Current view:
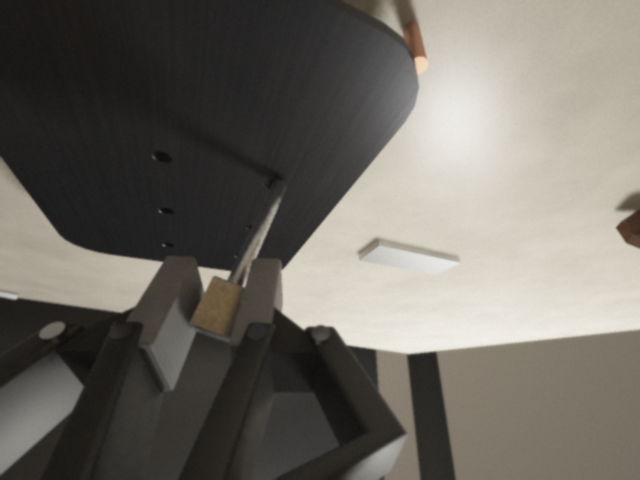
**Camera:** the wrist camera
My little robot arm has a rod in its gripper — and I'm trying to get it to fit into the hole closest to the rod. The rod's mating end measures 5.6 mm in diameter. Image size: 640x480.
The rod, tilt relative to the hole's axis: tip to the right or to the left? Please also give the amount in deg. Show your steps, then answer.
Tip at [281, 181]
50 mm back along its center line: [227, 300]
If it were straight, that would be at [270, 306]
The difference has a component of 43.8 px to the left
At about 3.22 px/mm, that's 43.8 / 3.22 = 13.6 mm
Its tail end leans asin(13.6 / 50) = 16° that way, so its tip points to the right
So: 16° right

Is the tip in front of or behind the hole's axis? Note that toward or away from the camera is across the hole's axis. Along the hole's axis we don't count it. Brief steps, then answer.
Tip at [281, 181], hole at [270, 184]
Gap along the axis ≈ 0.3 mm
Pushed straight in, it lands at [281, 180]
Its miss has a component of 5.5 px toward the viewer
Scale that way ≈ 1.51 px/mm
Offset = 5.5 / 1.51 = 3.6 mm
So: In front

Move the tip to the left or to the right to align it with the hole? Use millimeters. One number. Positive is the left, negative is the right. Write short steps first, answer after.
Tip at [281, 181], hole at [270, 184]
Gap along the axis ≈ 0.3 mm
Pushed straight in, it lands at [281, 180]
Its miss has a component of 10.7 px to the right
Scale that way ≈ 2.55 px/mm
Offset = 10.7 / 2.55 = 4.2 mm
So: 4.2

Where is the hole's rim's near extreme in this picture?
[271, 180]

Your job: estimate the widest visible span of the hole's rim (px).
15

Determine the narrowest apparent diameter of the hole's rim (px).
9

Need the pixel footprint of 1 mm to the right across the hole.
2.5

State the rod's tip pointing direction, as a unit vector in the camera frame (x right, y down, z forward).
[0.27, -0.84, 0.46]

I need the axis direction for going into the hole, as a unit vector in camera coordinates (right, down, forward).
[-0.01, -0.89, 0.46]

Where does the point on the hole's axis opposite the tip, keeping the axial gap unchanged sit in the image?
[270, 185]
